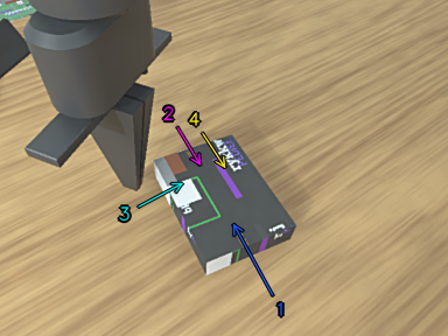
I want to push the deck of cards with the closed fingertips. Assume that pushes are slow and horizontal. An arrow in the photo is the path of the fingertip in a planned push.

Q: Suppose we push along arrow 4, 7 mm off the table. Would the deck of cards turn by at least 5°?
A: Yes.
